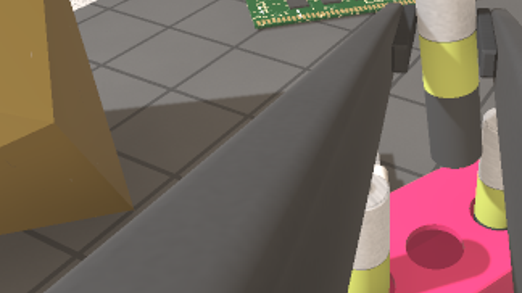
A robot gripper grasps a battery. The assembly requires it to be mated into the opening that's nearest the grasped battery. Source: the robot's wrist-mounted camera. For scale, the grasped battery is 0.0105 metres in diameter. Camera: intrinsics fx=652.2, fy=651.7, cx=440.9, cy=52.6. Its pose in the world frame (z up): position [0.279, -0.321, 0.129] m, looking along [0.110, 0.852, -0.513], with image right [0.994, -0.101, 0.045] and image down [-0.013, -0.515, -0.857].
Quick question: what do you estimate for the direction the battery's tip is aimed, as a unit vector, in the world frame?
[0.11, -0.03, -0.99]
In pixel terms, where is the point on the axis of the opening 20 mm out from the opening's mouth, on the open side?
x=438, y=176
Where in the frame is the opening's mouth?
x=434, y=245
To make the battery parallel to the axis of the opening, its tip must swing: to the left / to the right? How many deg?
7° left
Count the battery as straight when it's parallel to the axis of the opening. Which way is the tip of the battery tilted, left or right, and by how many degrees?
Right, 7 degrees
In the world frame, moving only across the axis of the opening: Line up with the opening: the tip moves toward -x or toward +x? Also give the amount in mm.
3.5 mm -x
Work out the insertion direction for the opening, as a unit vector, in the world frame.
[0.00, 0.00, -1.00]
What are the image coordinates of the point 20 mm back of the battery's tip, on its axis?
x=450, y=68
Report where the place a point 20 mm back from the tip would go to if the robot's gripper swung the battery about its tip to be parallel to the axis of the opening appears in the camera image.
x=462, y=70
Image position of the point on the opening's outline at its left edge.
x=405, y=243
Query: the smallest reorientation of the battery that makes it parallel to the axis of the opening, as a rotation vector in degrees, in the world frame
[2, 6, 0]
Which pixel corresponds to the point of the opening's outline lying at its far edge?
x=436, y=224
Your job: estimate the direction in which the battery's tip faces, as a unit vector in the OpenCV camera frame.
[0.07, 0.87, 0.49]
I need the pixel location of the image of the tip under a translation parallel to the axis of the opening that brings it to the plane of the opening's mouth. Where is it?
x=450, y=239
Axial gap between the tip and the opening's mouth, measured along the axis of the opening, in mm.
24.6 mm
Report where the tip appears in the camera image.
x=456, y=153
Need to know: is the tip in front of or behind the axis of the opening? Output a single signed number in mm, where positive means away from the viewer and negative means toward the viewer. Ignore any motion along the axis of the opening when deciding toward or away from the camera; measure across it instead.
2.0
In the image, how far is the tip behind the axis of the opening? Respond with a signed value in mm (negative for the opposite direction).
2.0
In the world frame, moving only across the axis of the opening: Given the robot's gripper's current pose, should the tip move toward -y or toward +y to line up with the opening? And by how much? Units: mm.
1.5 mm -y
